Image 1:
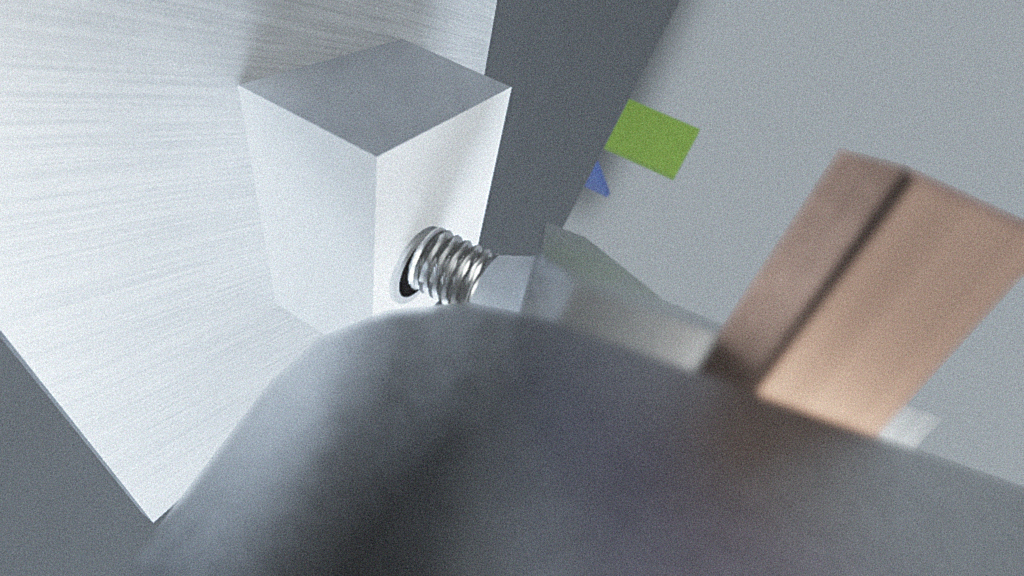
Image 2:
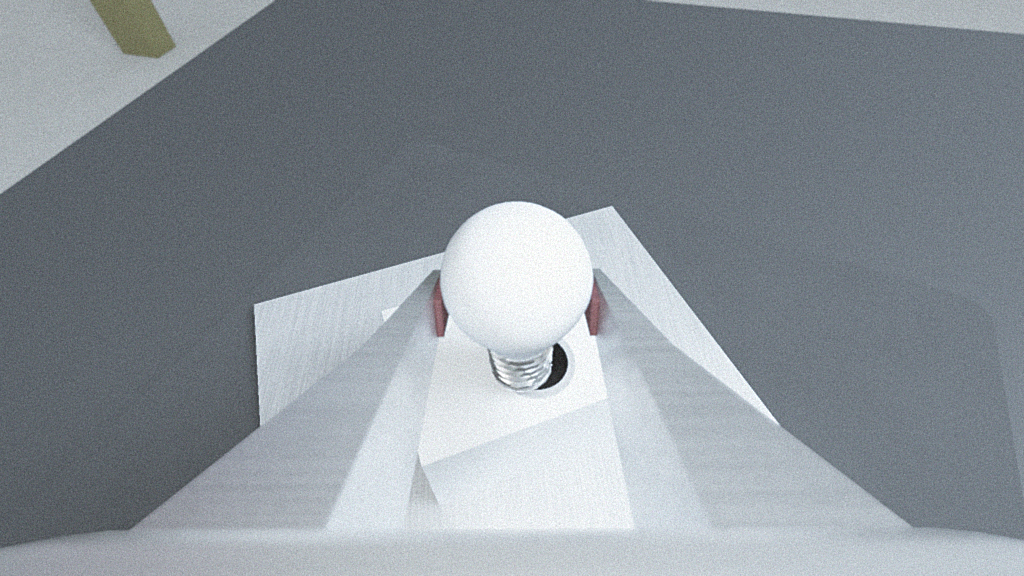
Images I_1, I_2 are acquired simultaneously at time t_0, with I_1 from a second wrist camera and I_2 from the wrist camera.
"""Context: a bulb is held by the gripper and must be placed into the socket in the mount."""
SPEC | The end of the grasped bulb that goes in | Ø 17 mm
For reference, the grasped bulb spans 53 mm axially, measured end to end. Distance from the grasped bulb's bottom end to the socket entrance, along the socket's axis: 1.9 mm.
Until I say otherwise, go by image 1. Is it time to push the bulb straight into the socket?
Not yet. Move the bulb 2.9 mm toward the bottom of the picture and 4.1 mm to the far side. Then push it straight in.
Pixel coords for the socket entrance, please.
(420, 267)
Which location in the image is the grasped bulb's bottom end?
(427, 257)
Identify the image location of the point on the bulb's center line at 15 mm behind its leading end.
(479, 284)
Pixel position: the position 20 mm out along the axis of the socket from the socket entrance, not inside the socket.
(487, 304)
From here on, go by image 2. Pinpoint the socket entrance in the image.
(536, 361)
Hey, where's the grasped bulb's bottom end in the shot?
(520, 365)
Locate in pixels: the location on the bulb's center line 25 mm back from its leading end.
(518, 311)
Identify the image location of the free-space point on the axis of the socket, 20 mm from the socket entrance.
(538, 320)
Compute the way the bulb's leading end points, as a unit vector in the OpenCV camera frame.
[0.04, 0.63, 0.77]
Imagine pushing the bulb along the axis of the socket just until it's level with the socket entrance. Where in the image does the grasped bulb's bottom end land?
(520, 369)
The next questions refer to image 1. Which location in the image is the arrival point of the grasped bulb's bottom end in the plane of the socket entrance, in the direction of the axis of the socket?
(421, 253)
